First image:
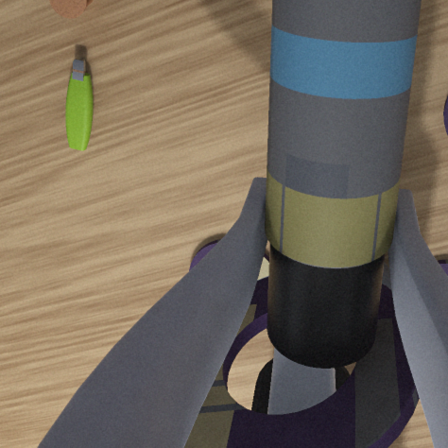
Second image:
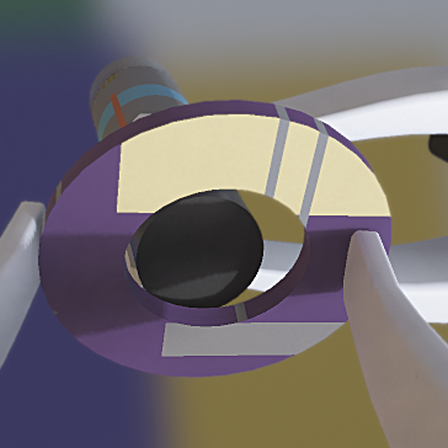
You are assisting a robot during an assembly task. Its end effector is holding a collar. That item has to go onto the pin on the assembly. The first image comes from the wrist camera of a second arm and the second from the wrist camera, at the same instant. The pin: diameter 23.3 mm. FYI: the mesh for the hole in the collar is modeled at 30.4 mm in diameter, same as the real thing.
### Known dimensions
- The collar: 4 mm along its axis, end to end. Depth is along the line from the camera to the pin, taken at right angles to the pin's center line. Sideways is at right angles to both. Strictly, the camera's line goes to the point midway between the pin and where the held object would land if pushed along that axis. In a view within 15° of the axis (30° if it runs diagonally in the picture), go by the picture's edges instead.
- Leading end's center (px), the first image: [290, 353]
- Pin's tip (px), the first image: [321, 327]
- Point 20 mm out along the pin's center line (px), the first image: [315, 399]
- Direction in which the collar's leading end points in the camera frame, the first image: [-0.20, -0.91, -0.37]
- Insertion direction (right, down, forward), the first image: [0.06, -0.94, -0.33]
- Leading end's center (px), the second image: [214, 244]
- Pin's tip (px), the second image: [200, 255]
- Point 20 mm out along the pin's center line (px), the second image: [228, 320]
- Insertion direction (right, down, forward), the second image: [-0.19, -0.32, 0.93]
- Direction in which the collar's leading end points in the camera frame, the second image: [-0.10, -0.54, 0.83]
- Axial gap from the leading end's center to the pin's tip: 8 mm
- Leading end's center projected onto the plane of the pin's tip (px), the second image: [204, 224]
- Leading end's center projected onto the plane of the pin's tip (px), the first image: [291, 325]
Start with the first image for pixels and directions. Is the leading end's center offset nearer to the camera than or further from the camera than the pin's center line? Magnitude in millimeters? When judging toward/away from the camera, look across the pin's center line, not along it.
0 mm
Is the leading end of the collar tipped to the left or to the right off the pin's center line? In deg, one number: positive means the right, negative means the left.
-15
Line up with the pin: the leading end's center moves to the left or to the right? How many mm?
Right, 6 mm
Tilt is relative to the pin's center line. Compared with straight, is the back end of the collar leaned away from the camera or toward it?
Away from the camera
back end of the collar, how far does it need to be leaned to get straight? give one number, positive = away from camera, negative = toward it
-4°
